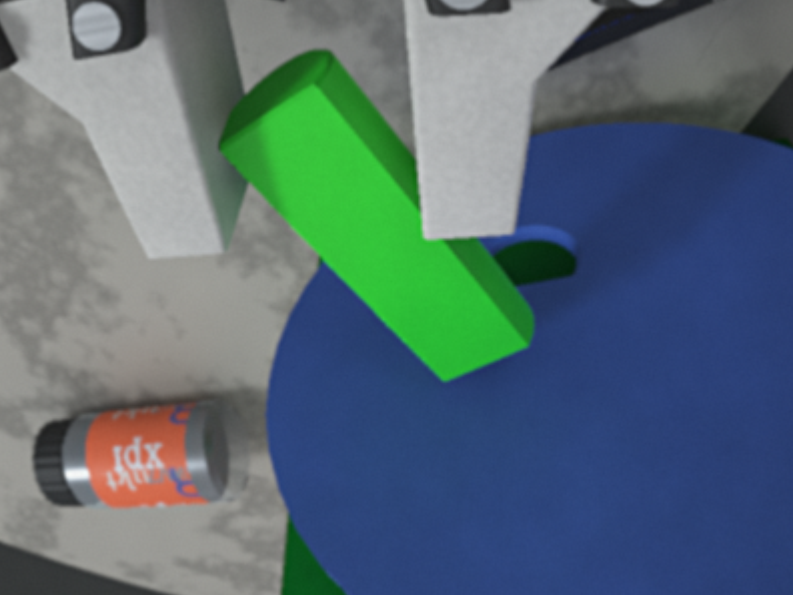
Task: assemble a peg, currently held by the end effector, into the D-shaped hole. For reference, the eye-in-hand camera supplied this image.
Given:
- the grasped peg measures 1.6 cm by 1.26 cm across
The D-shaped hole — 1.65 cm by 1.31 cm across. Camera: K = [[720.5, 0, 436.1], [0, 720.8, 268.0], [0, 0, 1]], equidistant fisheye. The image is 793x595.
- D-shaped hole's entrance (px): (527, 260)
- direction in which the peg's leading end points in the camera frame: [0.53, 0.62, 0.59]

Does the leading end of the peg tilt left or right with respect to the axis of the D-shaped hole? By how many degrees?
19.2 degrees right

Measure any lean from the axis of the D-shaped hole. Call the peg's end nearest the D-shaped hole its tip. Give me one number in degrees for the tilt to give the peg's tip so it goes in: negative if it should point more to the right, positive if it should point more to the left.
+19.2°
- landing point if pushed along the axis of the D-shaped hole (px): (491, 366)

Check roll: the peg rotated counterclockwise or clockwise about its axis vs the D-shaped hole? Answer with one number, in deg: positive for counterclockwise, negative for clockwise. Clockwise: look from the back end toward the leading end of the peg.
0.0
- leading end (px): (484, 341)
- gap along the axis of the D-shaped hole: 5.5 mm

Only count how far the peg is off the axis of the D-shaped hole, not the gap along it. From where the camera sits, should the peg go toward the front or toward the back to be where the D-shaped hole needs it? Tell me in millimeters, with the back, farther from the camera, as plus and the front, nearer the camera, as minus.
+21.1 mm
